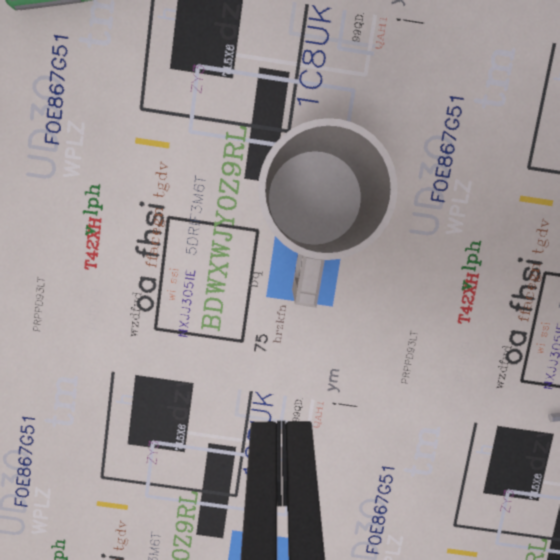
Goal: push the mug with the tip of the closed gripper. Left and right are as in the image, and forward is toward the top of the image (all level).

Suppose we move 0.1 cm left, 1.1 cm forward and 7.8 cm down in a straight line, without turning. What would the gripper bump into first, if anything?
Nothing
